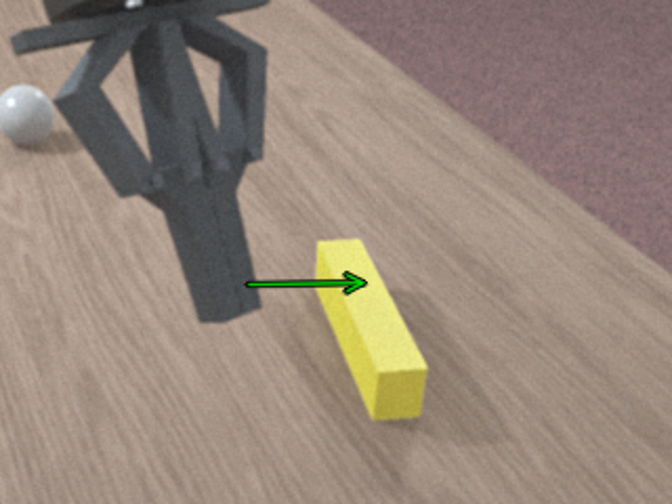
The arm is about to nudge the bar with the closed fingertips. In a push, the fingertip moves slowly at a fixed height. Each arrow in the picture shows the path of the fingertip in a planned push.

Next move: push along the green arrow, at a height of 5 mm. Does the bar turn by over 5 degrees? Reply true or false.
true
